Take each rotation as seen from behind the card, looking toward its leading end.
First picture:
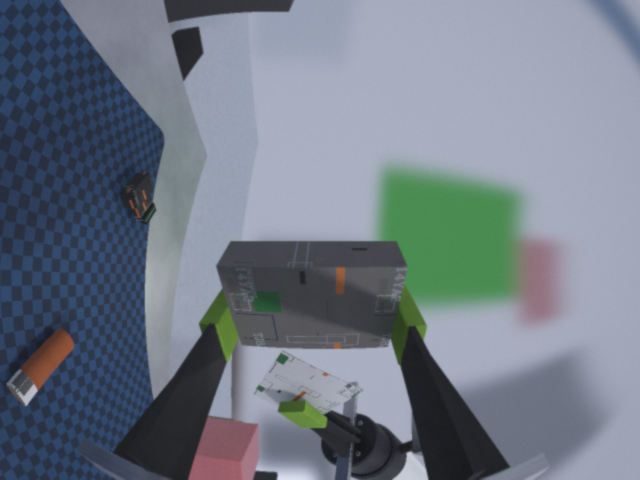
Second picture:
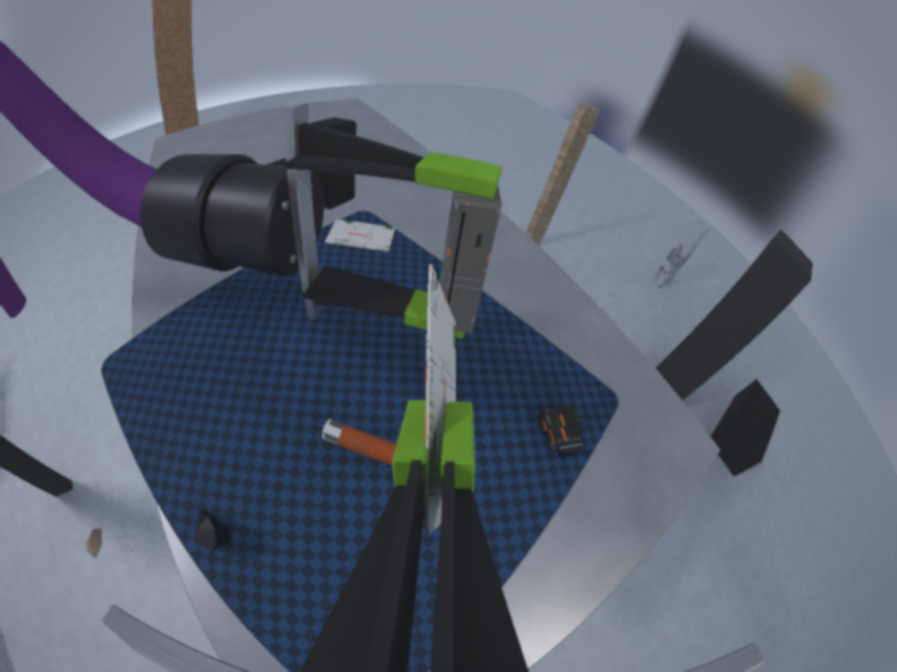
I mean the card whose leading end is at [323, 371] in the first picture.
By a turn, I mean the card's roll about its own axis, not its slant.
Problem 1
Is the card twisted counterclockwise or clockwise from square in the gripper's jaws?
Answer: counterclockwise
